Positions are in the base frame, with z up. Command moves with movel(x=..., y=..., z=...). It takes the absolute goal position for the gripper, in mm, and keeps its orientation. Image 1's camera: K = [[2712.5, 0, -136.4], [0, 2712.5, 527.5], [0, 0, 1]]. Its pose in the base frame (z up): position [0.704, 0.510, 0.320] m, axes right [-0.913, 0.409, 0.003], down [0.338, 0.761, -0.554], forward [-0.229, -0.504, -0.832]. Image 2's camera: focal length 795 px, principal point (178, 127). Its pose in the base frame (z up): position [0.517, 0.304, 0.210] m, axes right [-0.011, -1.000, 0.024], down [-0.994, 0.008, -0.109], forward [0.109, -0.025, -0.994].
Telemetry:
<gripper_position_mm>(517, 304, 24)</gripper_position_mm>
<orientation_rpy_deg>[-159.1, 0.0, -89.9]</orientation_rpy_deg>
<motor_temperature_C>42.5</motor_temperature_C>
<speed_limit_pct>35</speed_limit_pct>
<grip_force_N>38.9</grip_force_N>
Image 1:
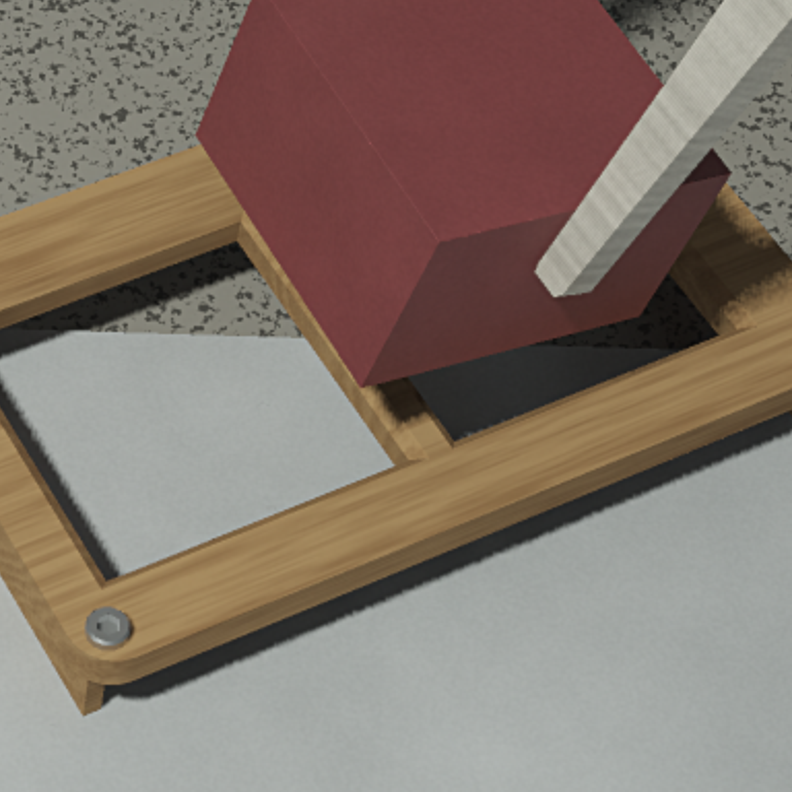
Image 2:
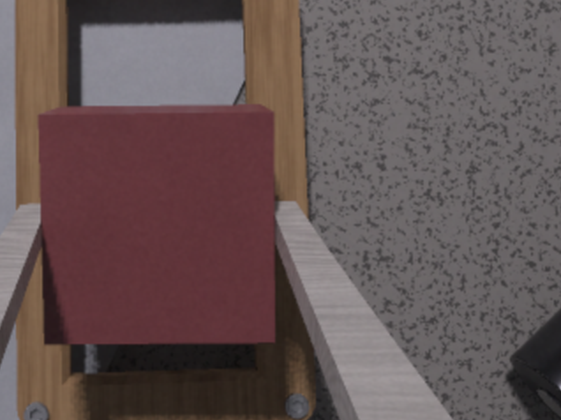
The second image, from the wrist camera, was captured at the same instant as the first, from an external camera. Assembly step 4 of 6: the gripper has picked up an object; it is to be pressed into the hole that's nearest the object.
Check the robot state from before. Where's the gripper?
(517, 304, 24)
